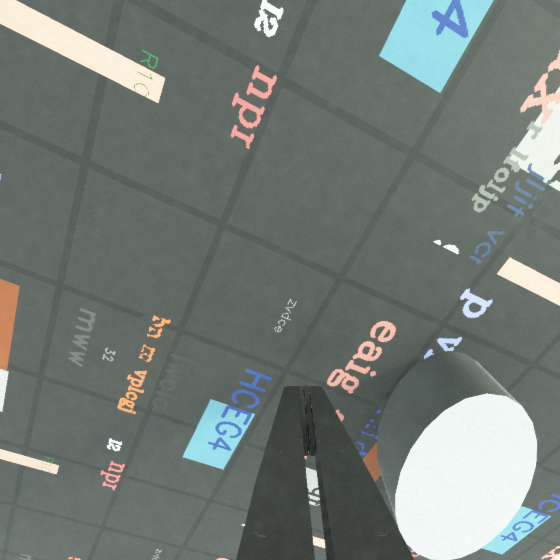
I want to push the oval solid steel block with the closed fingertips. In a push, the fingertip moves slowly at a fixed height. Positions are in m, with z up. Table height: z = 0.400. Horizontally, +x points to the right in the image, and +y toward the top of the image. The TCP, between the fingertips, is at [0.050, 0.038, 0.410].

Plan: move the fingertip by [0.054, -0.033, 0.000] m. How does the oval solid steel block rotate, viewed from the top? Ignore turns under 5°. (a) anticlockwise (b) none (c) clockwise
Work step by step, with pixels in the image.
The push goes from [302, 390] to [420, 446].
In the image, it goes mostly right.
The center of mass is at [446, 461]. Projected to the push's height, it's at [443, 456].
The push's line passes through the center of mass.
Pushing right, through the center of mass, slides it with almost no turn.
Answer: b

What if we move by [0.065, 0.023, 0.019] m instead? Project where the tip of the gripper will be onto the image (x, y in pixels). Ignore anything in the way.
[514, 376]

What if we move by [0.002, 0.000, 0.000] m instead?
[308, 390]

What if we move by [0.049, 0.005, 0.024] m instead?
[460, 431]

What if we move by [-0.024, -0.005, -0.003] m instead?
[244, 394]

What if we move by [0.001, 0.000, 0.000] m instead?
[305, 390]

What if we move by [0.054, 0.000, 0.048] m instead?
[529, 524]
